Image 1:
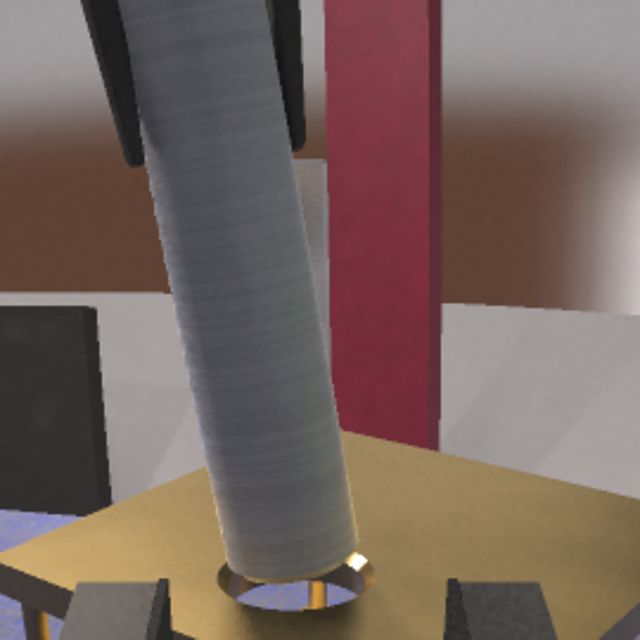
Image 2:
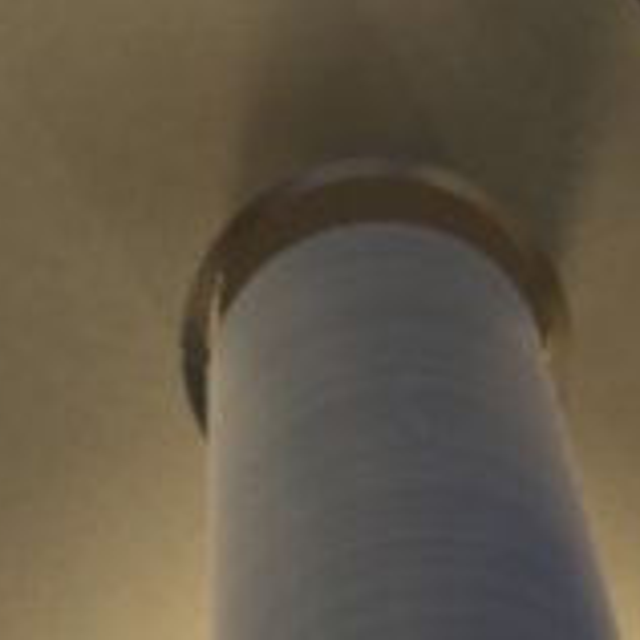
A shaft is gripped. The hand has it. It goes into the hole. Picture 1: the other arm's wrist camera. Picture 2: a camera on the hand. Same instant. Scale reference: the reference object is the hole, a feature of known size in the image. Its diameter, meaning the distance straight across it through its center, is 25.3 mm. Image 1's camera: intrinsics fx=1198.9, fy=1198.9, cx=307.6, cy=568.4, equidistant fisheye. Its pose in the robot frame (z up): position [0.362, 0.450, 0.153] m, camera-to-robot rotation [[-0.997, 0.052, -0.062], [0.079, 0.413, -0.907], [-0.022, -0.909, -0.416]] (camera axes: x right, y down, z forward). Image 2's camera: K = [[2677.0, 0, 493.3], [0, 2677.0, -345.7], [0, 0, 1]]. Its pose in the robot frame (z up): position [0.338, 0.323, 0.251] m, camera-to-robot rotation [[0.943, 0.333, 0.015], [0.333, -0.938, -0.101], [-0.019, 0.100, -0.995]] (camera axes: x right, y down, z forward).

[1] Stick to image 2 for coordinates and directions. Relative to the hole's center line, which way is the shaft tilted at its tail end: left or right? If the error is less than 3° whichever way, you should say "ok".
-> Right
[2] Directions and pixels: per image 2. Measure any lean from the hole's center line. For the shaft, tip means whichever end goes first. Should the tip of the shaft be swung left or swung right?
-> It should be swung right.
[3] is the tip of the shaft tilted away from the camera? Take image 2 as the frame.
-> no
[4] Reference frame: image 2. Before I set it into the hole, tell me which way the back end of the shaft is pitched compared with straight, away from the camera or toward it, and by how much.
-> Away from the camera by 4°
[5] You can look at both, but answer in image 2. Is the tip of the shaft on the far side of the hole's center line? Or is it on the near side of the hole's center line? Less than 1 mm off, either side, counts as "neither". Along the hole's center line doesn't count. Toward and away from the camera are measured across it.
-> neither
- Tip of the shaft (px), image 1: (294, 560)
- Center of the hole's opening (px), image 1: (295, 574)
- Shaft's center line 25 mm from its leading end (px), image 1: (270, 429)
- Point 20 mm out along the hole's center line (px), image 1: (292, 471)
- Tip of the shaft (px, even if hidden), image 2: (374, 368)
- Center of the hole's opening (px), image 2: (377, 350)
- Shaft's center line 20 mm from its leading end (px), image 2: (393, 504)
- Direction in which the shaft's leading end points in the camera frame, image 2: [-0.10, -0.18, 0.98]
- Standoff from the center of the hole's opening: 3 mm
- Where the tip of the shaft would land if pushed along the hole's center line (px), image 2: (377, 354)
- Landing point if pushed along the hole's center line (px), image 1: (295, 574)
